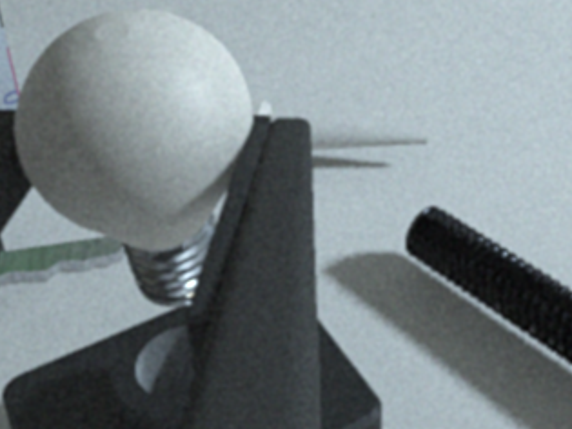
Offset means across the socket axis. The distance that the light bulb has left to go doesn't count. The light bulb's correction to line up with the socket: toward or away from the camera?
Toward

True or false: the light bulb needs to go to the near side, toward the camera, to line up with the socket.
True

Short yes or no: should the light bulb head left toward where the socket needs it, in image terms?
Yes

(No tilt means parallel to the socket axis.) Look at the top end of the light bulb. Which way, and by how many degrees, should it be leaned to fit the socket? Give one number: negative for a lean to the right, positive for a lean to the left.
-5°

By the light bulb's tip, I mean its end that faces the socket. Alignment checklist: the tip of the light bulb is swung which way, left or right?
right

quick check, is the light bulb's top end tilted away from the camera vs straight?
no
